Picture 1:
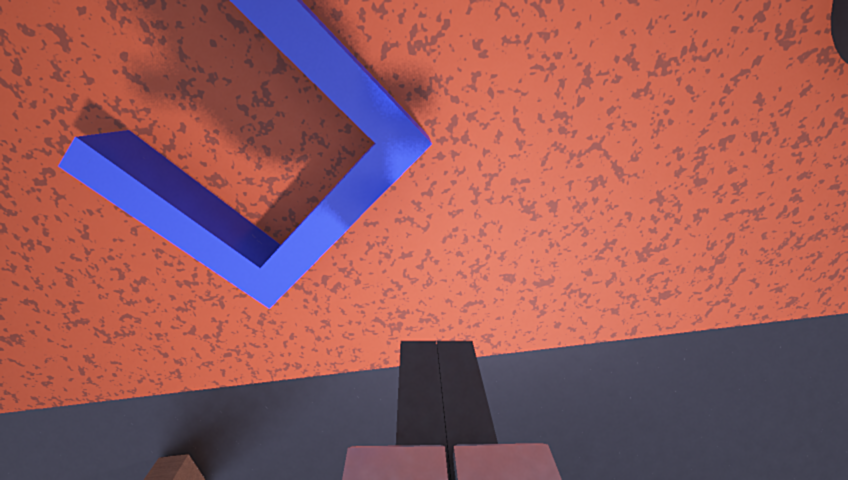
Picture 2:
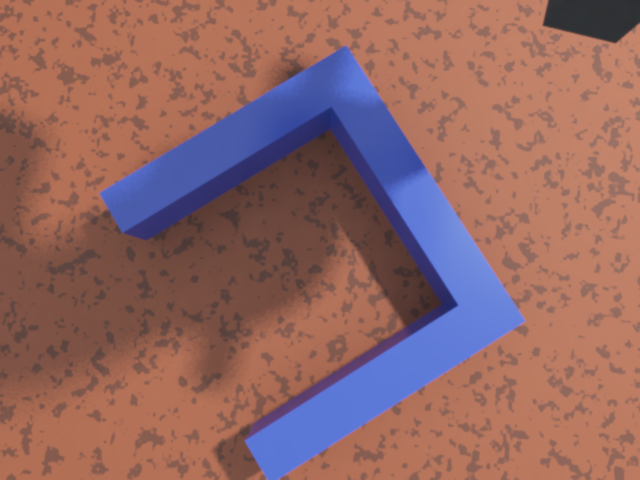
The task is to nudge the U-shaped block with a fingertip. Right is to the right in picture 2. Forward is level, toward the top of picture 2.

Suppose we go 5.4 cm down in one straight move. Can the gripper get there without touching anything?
Yes
